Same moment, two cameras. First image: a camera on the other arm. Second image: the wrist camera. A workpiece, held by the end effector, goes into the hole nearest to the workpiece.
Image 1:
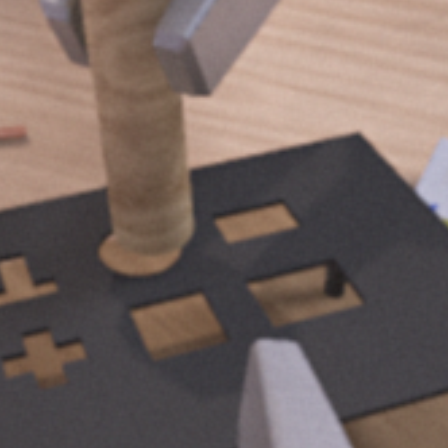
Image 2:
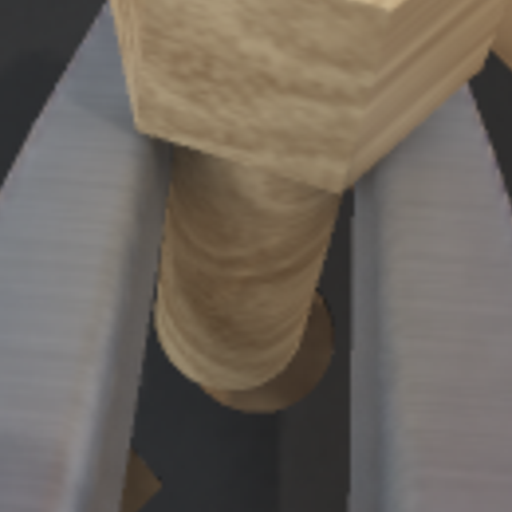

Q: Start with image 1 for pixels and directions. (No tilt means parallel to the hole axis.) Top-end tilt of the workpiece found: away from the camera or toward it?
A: The top end is tilted 3° toward the camera.
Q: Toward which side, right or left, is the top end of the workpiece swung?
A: left
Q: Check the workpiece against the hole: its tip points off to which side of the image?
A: Right
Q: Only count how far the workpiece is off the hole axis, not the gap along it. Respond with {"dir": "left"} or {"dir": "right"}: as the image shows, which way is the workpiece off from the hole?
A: {"dir": "right"}
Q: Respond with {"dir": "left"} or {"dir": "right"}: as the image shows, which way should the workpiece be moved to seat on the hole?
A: {"dir": "left"}
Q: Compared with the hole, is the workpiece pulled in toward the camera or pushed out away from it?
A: Pulled in
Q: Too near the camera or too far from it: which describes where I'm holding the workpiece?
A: Too near the camera.
